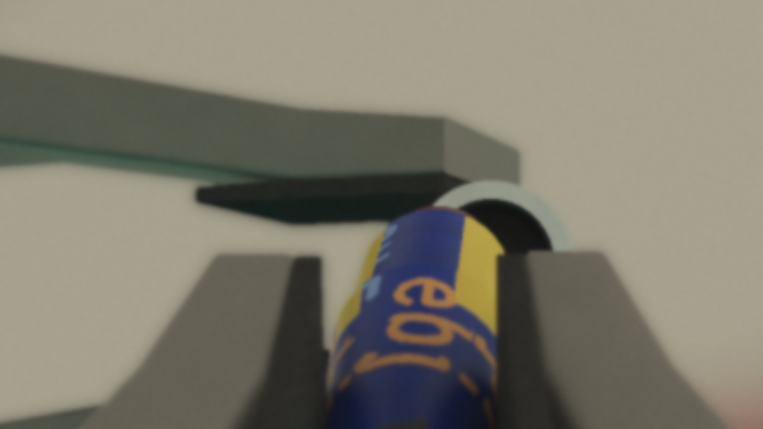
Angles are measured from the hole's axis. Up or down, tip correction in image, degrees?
Down 25.1°
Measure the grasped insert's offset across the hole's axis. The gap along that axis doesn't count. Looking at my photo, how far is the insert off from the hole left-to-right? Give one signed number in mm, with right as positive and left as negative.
-4.4 mm
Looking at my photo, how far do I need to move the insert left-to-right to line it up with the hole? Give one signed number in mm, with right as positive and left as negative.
+4.4 mm
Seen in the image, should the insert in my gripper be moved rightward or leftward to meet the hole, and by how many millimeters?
Rightward, 4.4 mm
